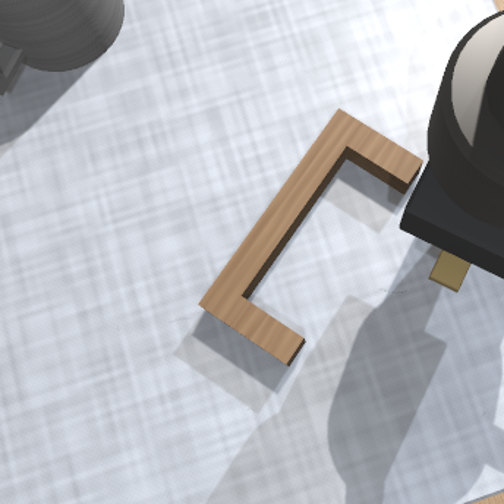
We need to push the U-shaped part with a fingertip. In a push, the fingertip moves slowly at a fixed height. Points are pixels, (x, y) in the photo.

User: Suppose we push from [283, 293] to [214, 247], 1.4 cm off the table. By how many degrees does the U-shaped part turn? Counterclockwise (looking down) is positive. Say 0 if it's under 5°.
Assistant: -23
